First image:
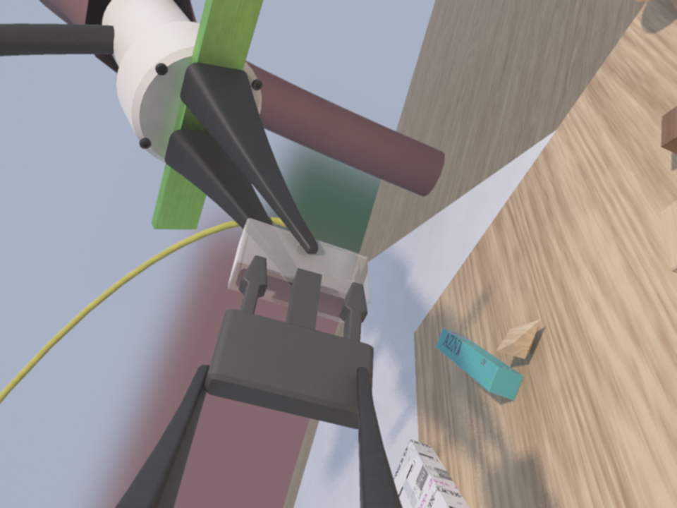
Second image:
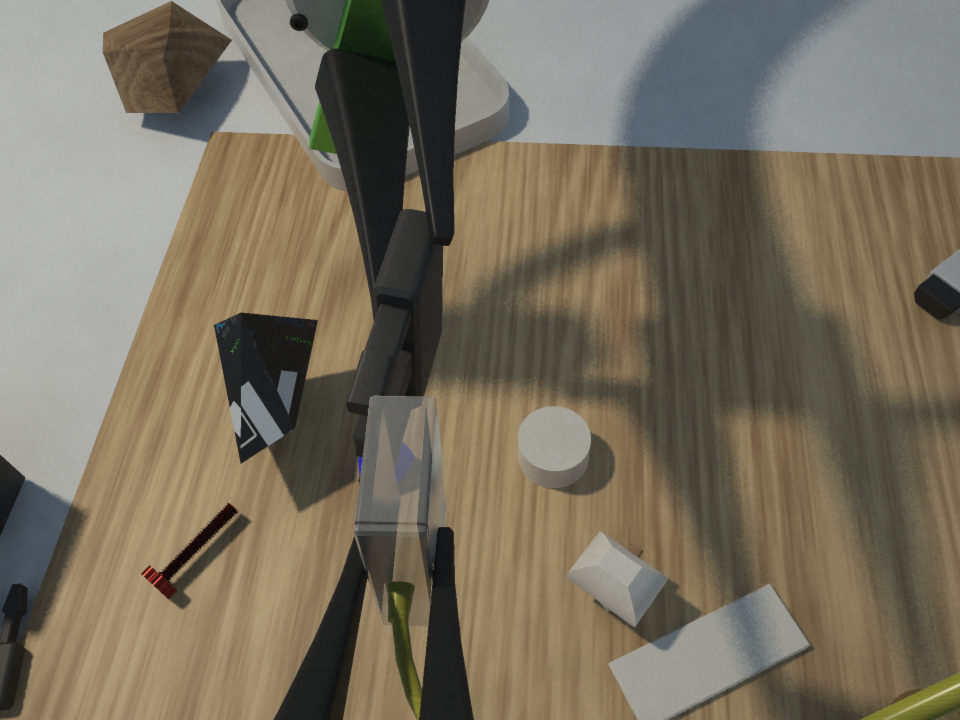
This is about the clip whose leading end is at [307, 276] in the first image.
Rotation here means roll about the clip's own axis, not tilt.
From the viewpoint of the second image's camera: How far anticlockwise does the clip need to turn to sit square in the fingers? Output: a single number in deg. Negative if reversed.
-17
